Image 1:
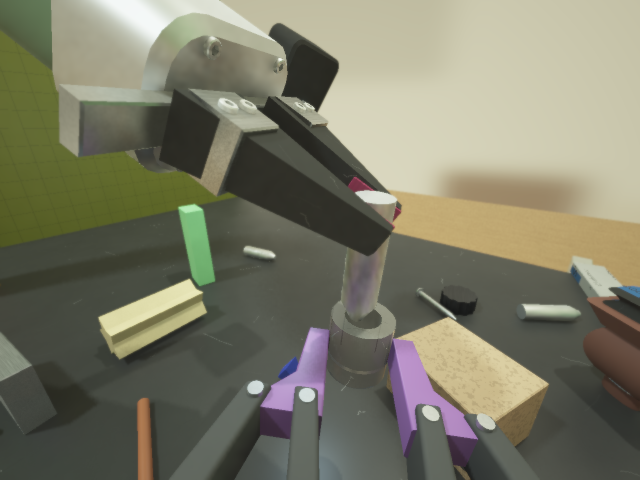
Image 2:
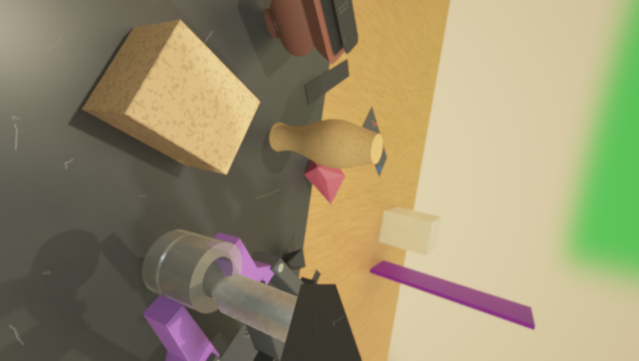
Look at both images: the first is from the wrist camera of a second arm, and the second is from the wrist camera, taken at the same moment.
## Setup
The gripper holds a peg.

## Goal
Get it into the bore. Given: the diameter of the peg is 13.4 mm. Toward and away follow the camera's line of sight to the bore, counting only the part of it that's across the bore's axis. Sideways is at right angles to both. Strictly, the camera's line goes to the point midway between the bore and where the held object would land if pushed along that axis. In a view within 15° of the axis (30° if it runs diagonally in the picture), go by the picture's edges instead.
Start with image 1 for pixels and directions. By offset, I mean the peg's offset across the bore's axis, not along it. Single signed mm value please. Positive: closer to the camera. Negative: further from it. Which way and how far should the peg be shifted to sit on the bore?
-1.8
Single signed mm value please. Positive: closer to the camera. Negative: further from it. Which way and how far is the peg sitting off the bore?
1.8
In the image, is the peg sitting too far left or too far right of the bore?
Left
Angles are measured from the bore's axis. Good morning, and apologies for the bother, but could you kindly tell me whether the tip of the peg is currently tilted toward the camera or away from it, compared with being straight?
Away
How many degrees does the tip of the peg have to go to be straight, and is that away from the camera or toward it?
3.9°, toward the camera
